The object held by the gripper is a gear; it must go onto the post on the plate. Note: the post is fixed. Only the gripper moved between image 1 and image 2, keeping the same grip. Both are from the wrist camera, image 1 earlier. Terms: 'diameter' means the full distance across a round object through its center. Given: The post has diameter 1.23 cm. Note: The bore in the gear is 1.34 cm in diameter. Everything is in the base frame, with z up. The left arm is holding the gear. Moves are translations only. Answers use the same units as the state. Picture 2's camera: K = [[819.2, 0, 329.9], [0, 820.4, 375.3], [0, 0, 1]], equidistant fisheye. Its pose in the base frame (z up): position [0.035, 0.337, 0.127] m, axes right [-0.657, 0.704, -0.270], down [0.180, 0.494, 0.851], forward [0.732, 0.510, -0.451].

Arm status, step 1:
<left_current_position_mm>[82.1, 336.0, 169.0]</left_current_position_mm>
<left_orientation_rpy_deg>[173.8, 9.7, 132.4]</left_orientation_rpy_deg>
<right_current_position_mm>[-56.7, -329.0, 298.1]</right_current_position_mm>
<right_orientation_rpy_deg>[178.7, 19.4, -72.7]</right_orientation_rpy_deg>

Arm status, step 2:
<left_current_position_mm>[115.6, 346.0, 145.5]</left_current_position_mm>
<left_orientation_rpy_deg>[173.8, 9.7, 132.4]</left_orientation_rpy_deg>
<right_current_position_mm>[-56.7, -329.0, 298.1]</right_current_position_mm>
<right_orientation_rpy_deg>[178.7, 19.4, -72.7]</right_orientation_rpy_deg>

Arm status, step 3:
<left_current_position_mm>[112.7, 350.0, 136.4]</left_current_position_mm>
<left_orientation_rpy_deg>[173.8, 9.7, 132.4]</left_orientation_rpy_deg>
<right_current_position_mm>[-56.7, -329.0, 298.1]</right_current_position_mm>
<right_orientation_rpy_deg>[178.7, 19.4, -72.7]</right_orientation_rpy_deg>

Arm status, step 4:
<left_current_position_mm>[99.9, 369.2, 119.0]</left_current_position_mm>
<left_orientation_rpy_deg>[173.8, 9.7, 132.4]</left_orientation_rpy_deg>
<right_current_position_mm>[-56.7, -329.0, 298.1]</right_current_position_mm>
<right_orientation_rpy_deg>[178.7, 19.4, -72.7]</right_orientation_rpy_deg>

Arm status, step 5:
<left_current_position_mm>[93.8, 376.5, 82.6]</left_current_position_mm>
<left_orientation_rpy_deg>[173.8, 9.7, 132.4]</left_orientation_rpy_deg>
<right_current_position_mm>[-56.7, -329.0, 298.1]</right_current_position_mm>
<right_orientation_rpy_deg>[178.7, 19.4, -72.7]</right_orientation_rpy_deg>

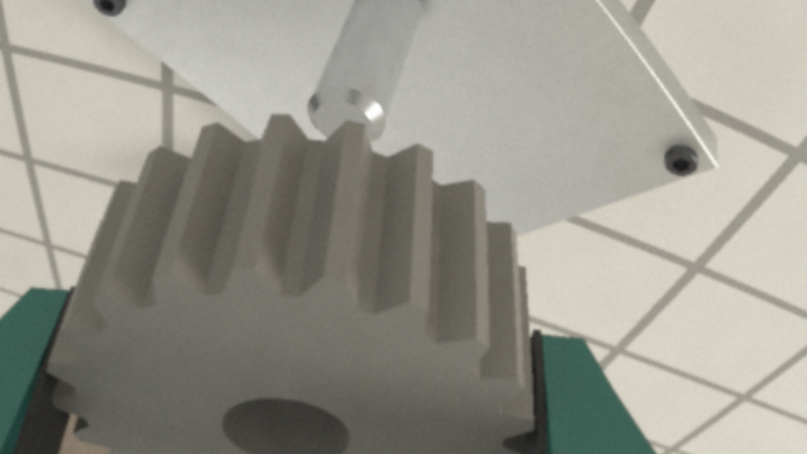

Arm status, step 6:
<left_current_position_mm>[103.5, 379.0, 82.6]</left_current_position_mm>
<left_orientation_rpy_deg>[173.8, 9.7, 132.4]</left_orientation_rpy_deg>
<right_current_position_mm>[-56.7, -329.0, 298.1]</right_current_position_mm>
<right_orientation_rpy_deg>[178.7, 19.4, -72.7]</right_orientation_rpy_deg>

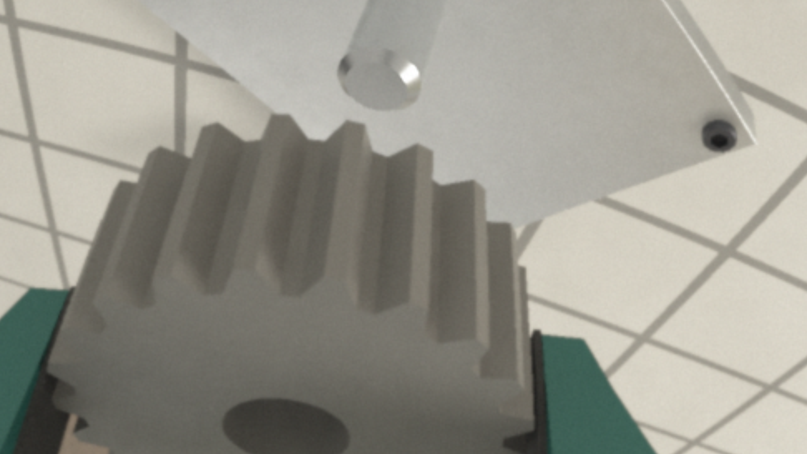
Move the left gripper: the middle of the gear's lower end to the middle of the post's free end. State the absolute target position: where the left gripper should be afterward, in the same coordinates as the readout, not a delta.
[103.4, 378.3, 47.4]

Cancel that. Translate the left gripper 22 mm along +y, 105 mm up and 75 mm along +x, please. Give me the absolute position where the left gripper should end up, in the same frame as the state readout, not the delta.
[178.5, 401.0, 187.6]

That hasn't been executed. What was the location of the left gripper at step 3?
[112.7, 350.0, 136.4]
